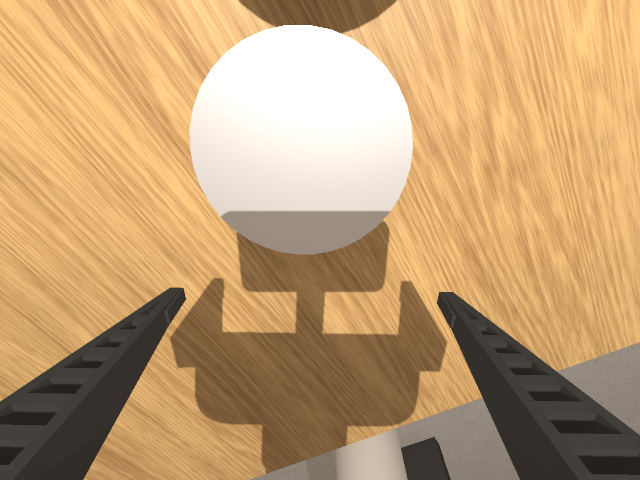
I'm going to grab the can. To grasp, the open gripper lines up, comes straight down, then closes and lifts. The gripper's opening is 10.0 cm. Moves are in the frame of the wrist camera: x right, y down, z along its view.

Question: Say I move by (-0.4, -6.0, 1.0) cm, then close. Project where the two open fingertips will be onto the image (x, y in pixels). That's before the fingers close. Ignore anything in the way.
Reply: (186, 149) and (419, 152)

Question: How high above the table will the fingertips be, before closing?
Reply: 2.0 cm

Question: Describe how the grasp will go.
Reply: It's held firmly, and lifts cleanly.

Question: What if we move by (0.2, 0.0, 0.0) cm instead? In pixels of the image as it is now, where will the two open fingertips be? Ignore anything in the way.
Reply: (189, 293) and (441, 297)

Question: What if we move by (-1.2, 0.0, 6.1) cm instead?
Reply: (209, 276) and (378, 278)

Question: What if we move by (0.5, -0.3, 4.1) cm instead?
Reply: (227, 273) and (417, 276)

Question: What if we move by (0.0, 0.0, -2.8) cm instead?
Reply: (145, 309) and (472, 314)

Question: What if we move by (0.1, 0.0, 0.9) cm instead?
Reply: (197, 288) and (432, 292)

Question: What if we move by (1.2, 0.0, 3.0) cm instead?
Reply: (234, 283) and (438, 286)

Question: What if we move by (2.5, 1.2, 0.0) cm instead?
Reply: (248, 322) and (501, 326)

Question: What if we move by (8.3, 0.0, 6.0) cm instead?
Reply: (369, 275) and (538, 278)
